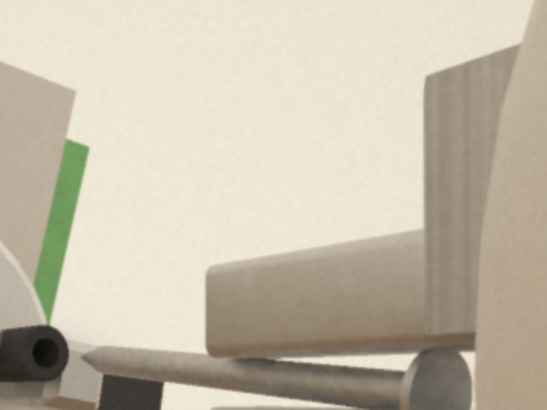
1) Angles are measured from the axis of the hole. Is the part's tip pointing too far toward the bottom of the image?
No
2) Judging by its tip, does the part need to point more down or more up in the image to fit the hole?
down
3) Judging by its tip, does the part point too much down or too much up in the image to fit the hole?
up
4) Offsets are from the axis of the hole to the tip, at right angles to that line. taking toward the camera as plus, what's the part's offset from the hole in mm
-3.9 mm
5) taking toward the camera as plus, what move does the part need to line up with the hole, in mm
+3.9 mm
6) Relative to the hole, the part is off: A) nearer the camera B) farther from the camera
B
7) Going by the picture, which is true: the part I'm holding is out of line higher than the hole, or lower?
lower
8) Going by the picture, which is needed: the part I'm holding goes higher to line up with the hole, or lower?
higher
